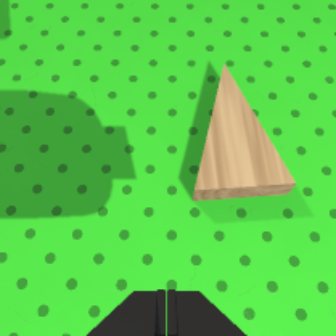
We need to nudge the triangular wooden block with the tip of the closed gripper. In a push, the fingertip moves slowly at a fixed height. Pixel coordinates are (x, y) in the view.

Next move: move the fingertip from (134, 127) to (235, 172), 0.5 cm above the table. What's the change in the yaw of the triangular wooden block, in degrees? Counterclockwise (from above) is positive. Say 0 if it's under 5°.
49
